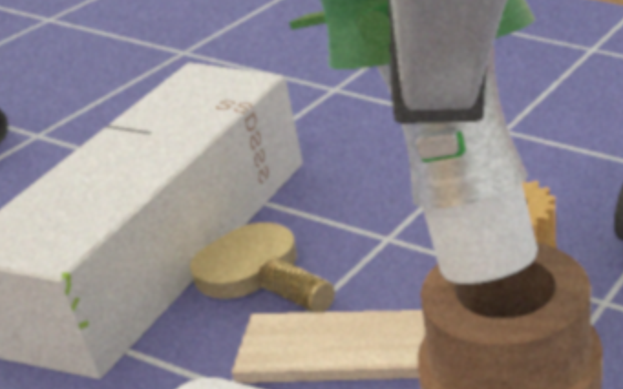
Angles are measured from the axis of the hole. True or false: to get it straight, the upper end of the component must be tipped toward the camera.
True

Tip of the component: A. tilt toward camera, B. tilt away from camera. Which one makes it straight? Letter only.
B

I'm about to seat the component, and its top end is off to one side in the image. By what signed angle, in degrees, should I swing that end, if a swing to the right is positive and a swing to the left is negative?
10°

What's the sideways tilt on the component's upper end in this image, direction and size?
Left, 10°

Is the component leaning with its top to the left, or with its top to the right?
Top to the left

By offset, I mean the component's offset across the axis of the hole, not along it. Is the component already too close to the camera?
No

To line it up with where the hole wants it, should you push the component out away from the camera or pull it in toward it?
Pull in

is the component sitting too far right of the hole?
no

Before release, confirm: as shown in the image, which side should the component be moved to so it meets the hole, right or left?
Right

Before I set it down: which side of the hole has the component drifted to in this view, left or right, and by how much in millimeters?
Left, 2 millimeters
